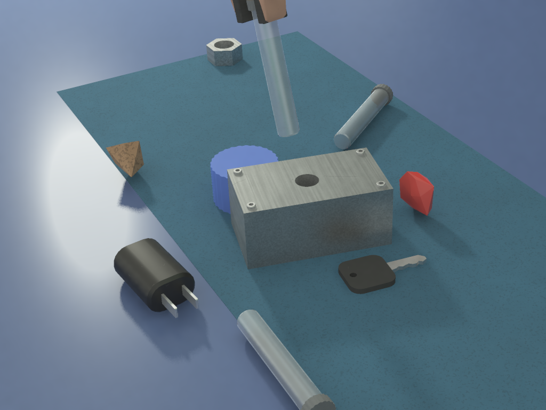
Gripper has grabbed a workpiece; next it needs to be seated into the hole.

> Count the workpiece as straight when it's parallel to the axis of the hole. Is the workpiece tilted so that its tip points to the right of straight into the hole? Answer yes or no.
yes

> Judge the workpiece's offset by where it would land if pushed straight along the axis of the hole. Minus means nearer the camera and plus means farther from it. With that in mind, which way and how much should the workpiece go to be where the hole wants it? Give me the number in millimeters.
-11.7 mm

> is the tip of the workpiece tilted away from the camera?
no

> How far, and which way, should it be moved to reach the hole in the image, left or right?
9.4 mm right
